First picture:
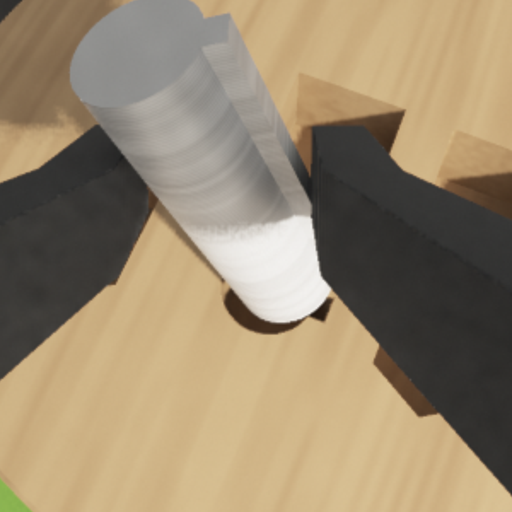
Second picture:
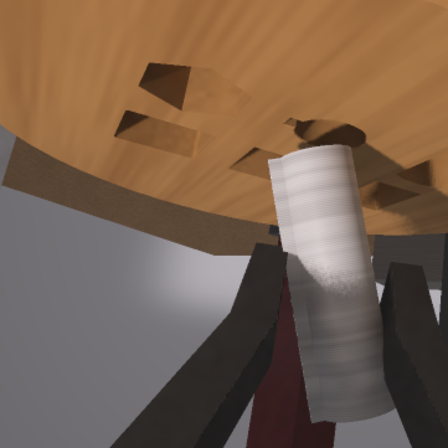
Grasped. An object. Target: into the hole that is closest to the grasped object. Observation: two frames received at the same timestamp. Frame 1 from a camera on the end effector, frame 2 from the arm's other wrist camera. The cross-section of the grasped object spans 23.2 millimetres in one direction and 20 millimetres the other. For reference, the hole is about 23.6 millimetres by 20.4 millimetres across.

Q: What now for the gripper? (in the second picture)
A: Tilt the object's tail end 18° to the left and 9° nearer to the camera, pivoting on its leading end. Twist it 22° clockwise, as seen from its tail end. Move the object 3.5 mm to the right. Then guide it straight in.
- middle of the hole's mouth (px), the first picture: (268, 286)
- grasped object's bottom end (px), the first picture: (286, 276)
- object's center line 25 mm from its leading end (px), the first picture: (245, 215)
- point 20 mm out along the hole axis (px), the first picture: (269, 254)
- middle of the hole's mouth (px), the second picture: (330, 135)
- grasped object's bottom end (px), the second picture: (315, 154)
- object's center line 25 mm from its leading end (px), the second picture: (331, 243)
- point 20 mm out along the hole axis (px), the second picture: (321, 203)
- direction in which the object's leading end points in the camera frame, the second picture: [-0.18, -0.98, 0.11]
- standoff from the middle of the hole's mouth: 6.2 mm
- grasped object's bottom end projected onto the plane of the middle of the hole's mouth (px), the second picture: (318, 133)
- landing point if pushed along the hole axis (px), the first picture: (285, 286)

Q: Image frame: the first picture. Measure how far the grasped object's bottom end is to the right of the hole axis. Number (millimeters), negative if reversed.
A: 3.5

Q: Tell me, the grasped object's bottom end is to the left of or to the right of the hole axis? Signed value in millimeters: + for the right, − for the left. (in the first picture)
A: 3.5
